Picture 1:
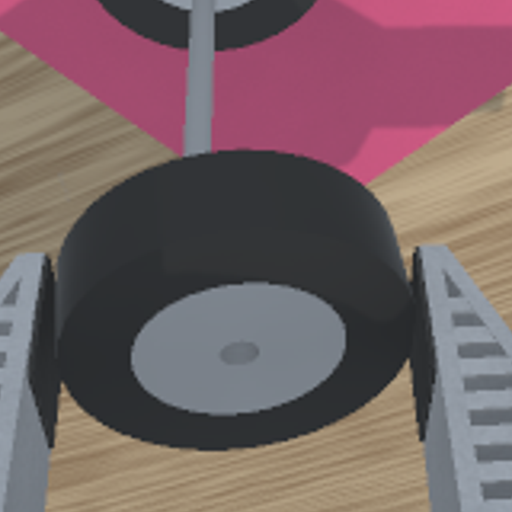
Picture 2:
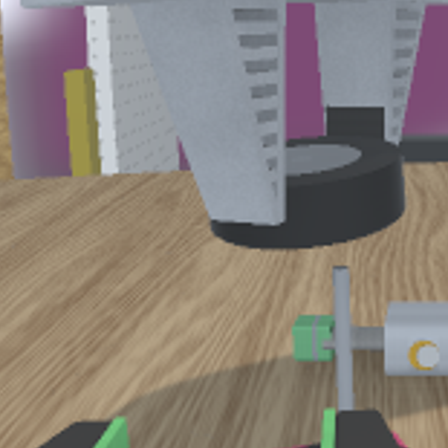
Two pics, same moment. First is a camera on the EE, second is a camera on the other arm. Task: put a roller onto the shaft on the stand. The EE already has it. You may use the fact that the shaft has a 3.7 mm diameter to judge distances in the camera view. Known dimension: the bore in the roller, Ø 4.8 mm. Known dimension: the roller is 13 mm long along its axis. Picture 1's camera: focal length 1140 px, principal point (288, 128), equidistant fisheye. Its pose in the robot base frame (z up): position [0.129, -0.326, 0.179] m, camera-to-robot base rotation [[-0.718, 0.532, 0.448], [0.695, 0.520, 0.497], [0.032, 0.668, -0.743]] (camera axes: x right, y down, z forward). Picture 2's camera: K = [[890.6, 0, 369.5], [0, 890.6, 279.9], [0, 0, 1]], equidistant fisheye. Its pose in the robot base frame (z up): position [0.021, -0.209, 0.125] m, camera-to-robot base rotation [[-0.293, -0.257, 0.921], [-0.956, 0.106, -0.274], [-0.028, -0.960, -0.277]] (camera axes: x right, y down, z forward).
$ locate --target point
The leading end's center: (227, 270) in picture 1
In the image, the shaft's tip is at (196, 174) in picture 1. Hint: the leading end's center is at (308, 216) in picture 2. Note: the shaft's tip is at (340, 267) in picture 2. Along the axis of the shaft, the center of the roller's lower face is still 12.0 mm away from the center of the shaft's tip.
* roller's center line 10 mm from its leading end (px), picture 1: (236, 332)
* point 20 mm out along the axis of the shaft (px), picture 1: (192, 292)
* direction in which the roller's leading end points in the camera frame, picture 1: [-0.15, -0.66, 0.73]
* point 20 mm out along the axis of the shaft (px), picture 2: (337, 179)
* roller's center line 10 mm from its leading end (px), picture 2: (303, 173)
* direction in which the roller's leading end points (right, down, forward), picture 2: [0.08, 0.93, 0.37]
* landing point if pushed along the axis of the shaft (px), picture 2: (310, 269)
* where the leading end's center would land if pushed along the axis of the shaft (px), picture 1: (227, 203)

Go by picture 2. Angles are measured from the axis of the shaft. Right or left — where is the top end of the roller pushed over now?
It is pushed over to the left.

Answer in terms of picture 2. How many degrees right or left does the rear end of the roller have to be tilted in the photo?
3° right.

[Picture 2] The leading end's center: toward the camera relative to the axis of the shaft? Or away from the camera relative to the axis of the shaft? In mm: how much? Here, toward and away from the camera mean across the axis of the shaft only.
1 mm toward

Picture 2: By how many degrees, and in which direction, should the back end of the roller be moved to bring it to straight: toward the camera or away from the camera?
6°, away from the camera

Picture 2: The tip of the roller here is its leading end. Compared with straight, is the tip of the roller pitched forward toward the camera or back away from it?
The tip is pitched back away from the camera.

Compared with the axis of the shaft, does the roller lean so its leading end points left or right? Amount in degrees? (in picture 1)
7° left

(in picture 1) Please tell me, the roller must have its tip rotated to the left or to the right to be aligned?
To the right.
